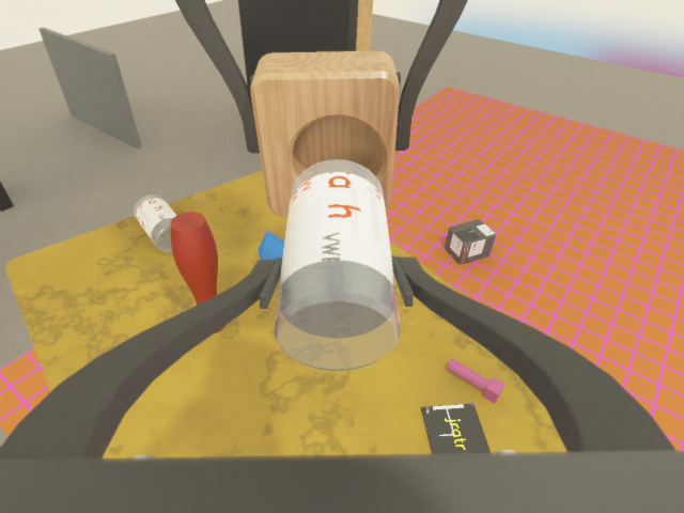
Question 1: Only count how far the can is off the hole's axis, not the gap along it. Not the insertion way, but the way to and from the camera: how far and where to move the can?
0.9 mm farther from the camera
